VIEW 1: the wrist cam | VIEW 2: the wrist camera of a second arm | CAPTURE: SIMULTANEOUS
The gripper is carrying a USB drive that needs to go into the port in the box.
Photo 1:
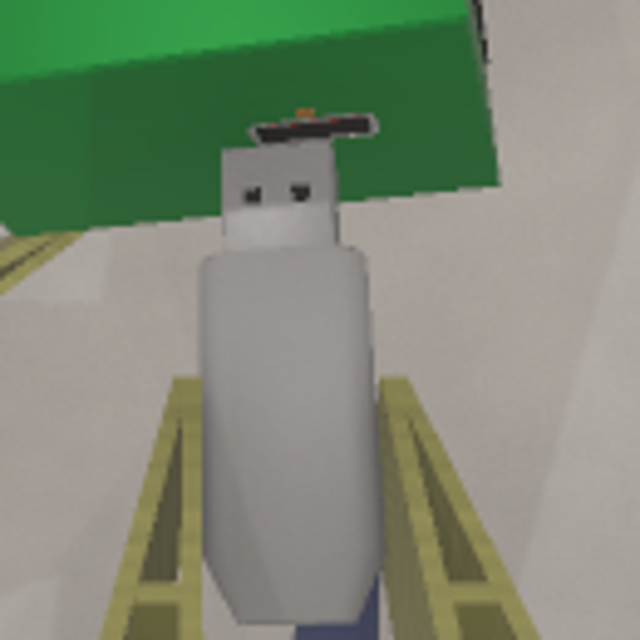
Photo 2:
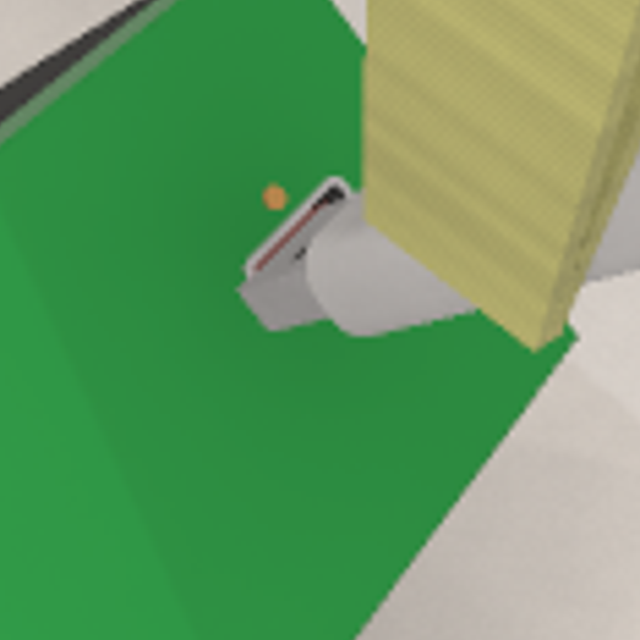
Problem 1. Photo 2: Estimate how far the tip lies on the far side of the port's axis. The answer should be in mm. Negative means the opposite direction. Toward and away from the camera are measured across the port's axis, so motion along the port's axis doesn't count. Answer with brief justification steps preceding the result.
Photo 2: tip at (296, 268), port at (312, 247)
Photo 1: tip at (278, 150), port at (313, 129)
Let g be the gap along the axis, d the offset away from photo 2's camera, and s the offset downward in photo 2
s ≈ 1.1 mm
In photo 2 it looks -1.8 mm out along the axis: 0.61 g + 0.79 d - 0.01 s = -1.8
In photo 1 it looks 2.1 mm out along the axis: 0.93 g + 0.08 d + 0.37 s = 2.1
Solving: g = 2.2 mm, d = -3.9 mm
Final answer: -3.9
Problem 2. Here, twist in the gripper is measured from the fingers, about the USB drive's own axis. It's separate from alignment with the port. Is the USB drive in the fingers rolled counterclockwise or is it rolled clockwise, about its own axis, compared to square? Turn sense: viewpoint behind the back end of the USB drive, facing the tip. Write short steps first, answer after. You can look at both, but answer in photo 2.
Across its tip, its midline runs from (280, 246) to (312, 289)
Square in the fingers, that would run from (284, 243) to (308, 293)
So it's rolled about 14° counterclockwise
Final answer: Counterclockwise
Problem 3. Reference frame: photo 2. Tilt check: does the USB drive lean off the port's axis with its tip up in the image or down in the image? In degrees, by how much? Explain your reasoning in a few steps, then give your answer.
Tip at (296, 268)
30 mm back along its center line: (543, 193)
If it were straight, that would be at (539, 177)
The difference has a component of 16.4 px down in the image
At about 14.36 px/mm, that's 16.4 / 14.36 = 1.1 mm
Its back end leans asin(1.1 / 30) = 2° that way, so its tip points up in the image
Final answer: Up, 2°
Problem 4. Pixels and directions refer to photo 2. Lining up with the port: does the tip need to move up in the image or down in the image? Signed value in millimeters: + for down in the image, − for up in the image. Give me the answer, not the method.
-1.1
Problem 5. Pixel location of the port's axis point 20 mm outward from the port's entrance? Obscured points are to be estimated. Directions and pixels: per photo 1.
(325, 309)
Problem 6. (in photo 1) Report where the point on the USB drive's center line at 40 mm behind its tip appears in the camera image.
(293, 541)
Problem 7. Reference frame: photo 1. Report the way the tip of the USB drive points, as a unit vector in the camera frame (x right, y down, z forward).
[-0.01, -0.90, 0.43]
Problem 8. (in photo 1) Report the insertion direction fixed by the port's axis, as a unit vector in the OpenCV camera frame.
[-0.02, -0.88, 0.47]
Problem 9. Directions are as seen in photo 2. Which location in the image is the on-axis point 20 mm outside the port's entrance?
(462, 190)
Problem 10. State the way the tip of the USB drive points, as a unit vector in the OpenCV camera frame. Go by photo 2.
[-0.73, 0.14, 0.67]
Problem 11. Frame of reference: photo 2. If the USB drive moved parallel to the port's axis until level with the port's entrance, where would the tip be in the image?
(282, 273)
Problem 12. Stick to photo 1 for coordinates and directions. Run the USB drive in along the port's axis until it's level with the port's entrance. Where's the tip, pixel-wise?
(277, 133)
